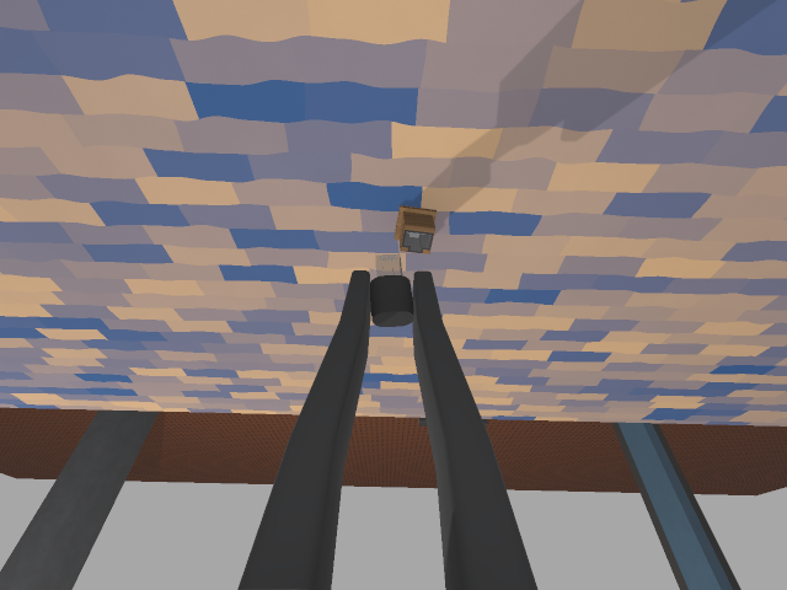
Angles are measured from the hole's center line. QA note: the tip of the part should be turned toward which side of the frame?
Right

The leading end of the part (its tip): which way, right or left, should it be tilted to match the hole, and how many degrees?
Right, 2°

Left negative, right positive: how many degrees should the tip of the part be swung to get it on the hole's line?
2°

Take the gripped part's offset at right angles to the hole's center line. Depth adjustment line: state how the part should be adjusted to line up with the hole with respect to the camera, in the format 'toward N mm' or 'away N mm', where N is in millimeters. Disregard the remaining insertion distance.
toward 7 mm

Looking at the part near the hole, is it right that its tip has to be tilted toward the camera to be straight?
No

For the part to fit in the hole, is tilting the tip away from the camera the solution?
Yes

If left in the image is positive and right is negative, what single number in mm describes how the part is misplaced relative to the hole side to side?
+15 mm

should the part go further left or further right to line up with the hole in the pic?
further right

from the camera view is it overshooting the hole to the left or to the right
to the left

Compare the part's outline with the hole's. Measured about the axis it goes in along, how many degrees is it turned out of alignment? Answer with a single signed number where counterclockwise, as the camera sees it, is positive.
+7 degrees

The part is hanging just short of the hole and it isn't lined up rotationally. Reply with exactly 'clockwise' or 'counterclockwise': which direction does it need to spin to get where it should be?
clockwise
